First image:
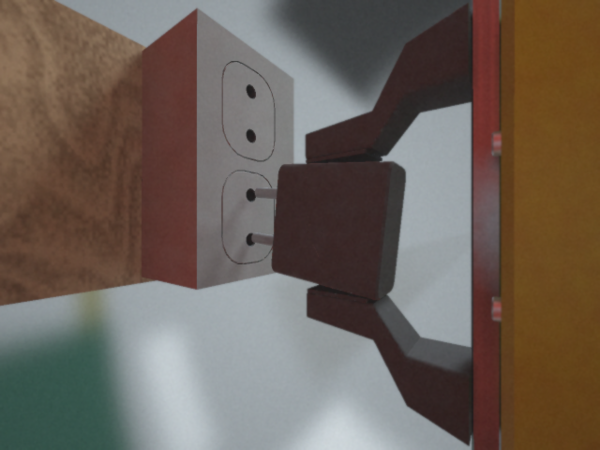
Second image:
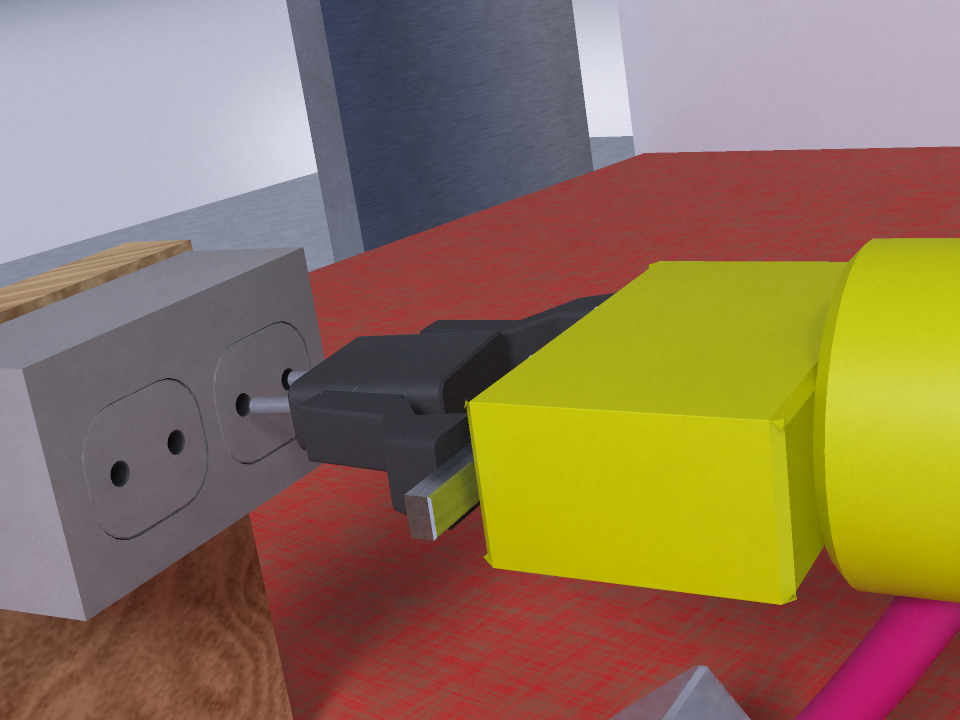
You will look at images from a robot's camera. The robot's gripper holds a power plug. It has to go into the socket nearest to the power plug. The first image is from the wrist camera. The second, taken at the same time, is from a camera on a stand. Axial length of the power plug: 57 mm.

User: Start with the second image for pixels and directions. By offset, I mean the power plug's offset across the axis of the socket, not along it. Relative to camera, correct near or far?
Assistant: Far
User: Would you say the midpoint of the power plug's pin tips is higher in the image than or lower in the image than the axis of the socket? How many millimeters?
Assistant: 0.1 mm lower
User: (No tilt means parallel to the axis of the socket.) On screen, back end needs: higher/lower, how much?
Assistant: Lower, 3°
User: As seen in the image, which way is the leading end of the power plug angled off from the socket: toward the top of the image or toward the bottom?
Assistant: bottom
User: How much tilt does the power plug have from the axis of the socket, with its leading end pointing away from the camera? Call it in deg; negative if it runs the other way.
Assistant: -6
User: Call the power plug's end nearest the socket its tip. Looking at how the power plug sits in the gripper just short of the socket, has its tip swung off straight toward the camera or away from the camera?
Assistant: Its tip has swung 6° toward the camera.
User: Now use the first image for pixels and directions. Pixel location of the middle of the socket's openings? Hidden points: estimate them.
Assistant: (251, 217)
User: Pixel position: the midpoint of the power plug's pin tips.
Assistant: (255, 215)
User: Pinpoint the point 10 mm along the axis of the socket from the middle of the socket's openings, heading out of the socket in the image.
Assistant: (268, 217)
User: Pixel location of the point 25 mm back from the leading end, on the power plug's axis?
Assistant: (304, 221)
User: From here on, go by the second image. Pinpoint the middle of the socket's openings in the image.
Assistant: (266, 391)
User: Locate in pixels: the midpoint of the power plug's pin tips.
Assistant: (272, 392)
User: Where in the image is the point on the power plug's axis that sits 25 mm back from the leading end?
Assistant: (359, 390)
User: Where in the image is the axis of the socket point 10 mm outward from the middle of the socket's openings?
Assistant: (298, 392)
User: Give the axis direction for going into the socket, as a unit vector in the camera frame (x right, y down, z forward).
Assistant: [-0.87, -0.01, 0.50]
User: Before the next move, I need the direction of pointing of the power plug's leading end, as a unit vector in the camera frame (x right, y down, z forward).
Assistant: [-0.91, 0.03, 0.41]
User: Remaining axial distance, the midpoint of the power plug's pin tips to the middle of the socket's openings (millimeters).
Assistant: 2.7 mm
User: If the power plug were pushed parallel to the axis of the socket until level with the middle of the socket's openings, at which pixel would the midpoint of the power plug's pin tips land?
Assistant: (263, 392)
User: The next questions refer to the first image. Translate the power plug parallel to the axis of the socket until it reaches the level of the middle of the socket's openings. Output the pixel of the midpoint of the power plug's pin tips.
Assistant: (251, 215)
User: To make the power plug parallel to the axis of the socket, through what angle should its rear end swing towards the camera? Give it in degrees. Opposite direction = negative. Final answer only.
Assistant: 0
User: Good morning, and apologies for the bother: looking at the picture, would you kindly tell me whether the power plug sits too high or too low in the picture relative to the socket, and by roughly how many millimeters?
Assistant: Too high, by 1.0 mm
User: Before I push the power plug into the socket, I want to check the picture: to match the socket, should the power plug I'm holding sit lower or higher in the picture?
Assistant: lower
